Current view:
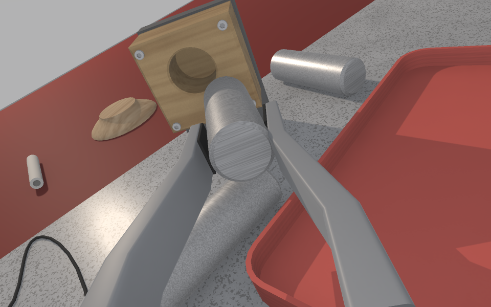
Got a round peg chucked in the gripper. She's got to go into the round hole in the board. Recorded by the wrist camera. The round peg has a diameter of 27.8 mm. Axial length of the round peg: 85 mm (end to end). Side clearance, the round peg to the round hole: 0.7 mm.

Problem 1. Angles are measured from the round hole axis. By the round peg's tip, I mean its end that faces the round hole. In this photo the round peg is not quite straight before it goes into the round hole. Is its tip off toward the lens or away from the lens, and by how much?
Away from the lens, 11.8°
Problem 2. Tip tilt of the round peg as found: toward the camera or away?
As found, the tip is tilted 11.8° away from the camera.
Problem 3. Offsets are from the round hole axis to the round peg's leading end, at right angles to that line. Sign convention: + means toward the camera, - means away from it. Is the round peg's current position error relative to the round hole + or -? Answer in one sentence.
The error is -.
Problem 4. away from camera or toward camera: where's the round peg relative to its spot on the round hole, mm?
away from camera, 9.3 mm
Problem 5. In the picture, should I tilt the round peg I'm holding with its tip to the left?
No
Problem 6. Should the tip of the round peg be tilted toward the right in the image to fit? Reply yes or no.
yes
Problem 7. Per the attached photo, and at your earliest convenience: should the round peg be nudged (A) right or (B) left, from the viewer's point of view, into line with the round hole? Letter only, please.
B
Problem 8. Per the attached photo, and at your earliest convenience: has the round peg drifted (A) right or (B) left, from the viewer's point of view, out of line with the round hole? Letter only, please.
A
